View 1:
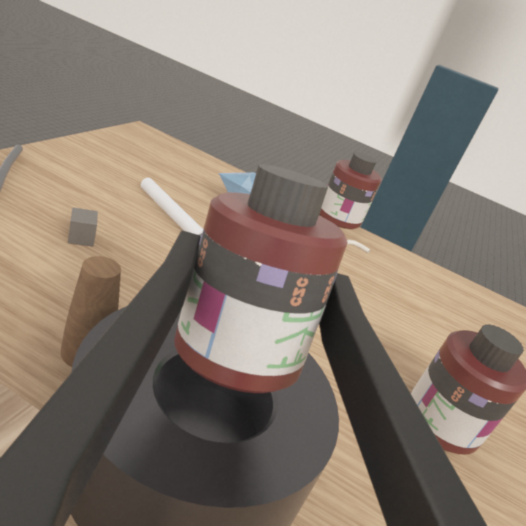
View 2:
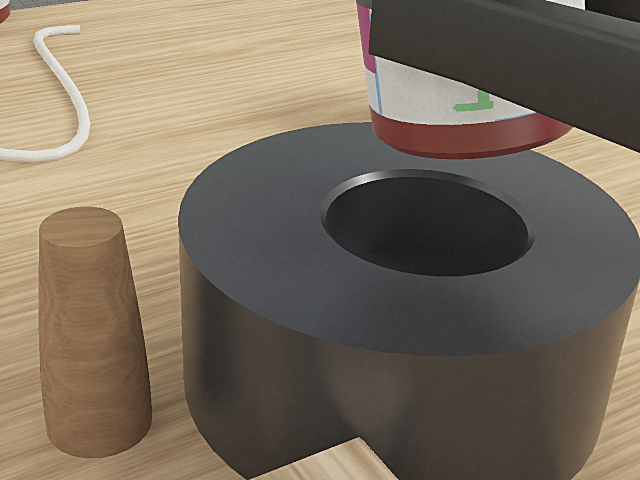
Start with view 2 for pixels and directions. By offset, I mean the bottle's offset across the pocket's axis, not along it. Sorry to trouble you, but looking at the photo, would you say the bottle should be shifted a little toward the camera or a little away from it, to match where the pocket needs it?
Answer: away
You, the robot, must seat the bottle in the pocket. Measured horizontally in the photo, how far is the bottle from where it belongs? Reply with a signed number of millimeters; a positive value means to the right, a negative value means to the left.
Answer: +8.1 mm
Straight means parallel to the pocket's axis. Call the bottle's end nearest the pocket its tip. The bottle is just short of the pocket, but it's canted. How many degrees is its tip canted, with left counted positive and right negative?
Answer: -12°
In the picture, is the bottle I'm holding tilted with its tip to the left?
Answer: No
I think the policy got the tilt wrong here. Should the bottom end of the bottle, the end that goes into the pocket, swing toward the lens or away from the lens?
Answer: away
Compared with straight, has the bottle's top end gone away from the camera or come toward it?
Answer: Away
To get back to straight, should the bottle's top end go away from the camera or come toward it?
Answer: Toward
